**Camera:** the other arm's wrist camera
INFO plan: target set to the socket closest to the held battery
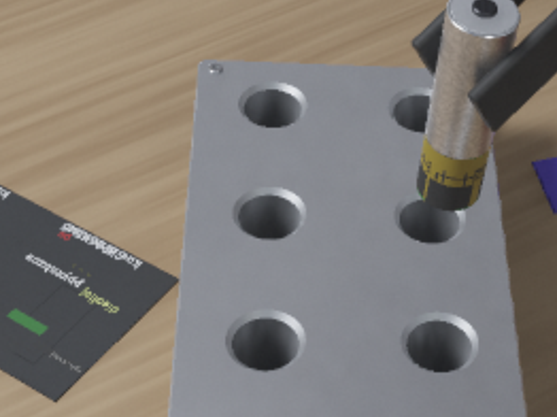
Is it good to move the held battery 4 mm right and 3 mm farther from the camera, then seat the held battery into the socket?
No. Tilt the held battery's rear end 2° left and 2° farther from the camera, pivoting on its leading end. Then make that move, and slide it straight in.

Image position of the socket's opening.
[439, 342]

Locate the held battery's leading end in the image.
[448, 188]

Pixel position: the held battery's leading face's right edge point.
[480, 193]

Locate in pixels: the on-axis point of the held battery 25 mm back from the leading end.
[464, 106]

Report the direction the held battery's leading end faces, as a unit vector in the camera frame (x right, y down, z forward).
[-0.14, 0.59, 0.79]

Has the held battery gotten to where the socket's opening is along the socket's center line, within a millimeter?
No

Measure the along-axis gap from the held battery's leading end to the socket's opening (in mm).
58

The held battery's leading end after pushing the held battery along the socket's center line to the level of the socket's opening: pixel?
[424, 350]
